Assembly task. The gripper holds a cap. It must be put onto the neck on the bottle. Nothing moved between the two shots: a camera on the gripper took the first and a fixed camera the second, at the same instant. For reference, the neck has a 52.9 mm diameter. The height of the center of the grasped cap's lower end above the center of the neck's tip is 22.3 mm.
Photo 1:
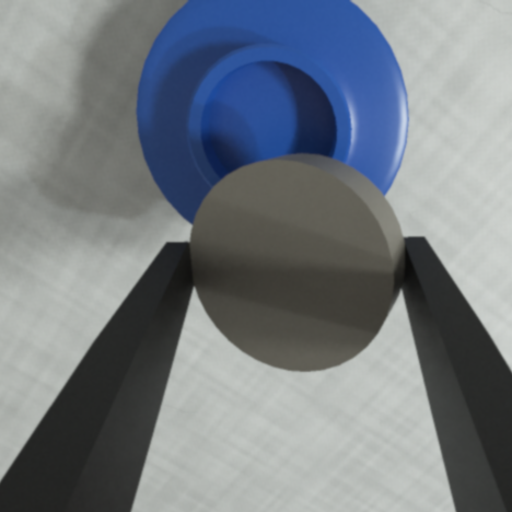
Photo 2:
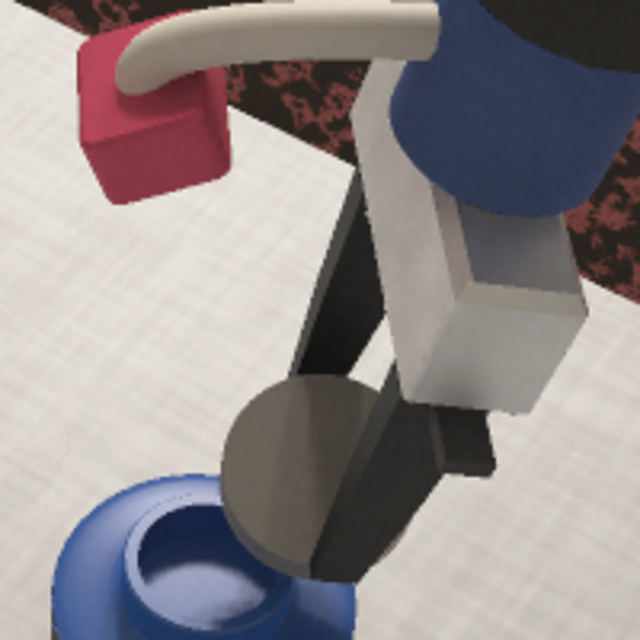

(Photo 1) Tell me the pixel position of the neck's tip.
(268, 134)
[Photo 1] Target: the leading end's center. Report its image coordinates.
(306, 254)
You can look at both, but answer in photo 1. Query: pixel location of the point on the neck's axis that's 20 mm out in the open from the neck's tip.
(263, 142)
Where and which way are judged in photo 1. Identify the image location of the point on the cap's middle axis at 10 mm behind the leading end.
(294, 264)
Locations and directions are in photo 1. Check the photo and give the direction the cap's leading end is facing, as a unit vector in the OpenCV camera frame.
[0.36, -0.29, 0.89]
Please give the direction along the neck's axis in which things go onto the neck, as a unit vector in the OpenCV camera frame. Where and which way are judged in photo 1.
[0.00, -0.36, 0.93]
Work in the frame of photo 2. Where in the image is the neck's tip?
(208, 560)
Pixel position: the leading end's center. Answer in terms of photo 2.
(317, 485)
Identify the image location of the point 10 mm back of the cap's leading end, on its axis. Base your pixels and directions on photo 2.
(320, 475)
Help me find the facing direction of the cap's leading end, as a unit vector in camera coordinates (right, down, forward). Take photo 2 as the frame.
[0.05, 0.34, 0.94]
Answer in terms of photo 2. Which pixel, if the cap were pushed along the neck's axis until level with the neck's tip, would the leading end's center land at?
(310, 528)
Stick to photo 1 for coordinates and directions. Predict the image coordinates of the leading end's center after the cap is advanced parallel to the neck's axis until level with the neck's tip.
(306, 231)
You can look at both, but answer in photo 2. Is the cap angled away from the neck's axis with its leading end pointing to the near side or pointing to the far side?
far side
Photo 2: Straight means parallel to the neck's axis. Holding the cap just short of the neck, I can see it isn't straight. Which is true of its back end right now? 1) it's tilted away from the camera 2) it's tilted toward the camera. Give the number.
2
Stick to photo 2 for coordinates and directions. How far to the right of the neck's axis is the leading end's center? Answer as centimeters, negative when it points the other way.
2.95
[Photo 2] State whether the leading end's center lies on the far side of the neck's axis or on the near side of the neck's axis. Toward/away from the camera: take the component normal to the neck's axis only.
far side
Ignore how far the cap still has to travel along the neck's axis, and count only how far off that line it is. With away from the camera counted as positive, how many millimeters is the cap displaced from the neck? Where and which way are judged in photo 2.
18.1 mm
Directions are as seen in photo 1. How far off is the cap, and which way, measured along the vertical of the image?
32.5 mm toward the bottom
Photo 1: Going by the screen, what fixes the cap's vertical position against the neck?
Bring it higher
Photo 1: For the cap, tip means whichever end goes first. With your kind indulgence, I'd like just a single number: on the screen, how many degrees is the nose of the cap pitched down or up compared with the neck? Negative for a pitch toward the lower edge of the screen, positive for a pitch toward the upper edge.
-3°
